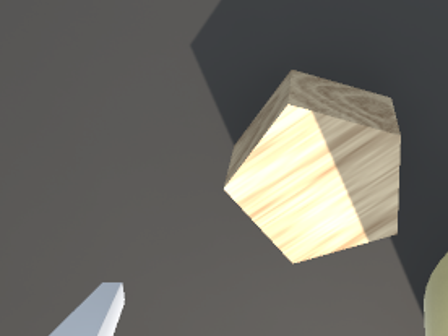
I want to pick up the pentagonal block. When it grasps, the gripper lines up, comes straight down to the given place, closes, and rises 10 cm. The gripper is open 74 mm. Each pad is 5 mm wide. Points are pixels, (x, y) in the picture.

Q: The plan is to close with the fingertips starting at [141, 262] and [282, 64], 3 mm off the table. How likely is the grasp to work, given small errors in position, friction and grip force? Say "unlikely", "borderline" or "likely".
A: unlikely
